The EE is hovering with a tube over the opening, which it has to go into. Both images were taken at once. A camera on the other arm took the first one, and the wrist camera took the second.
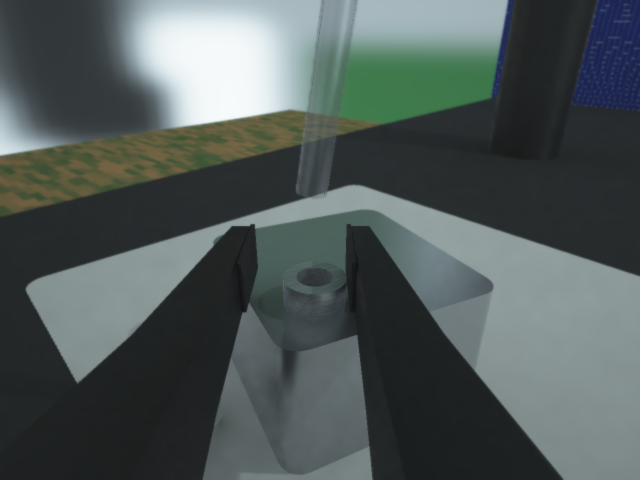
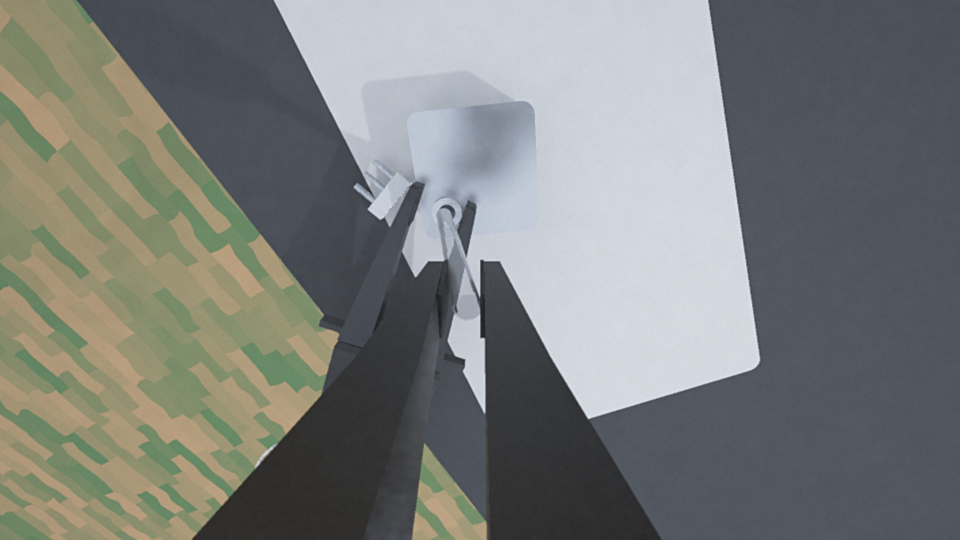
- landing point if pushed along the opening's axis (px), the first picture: [311, 269]

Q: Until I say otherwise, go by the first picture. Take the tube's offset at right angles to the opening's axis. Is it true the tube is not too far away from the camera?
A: No
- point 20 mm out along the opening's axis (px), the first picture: [315, 215]

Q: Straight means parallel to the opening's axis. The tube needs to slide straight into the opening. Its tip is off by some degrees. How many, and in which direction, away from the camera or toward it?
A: 3.5 degrees, toward the camera.

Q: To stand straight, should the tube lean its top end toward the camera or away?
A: toward
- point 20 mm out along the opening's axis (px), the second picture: [444, 221]
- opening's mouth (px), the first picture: [314, 276]
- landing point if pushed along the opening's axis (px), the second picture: [447, 206]
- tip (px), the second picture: [443, 215]
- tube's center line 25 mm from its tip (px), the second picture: [446, 227]
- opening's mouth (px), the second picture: [446, 213]

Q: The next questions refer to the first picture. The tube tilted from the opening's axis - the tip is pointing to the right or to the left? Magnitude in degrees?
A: 8.0 degrees left

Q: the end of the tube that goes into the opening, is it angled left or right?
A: left
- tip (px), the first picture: [311, 193]
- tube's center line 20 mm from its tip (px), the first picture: [321, 121]
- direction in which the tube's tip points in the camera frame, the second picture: [-0.15, -0.37, 0.92]

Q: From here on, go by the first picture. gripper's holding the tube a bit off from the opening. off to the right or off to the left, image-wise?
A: to the left

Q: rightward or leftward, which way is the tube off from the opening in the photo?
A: leftward
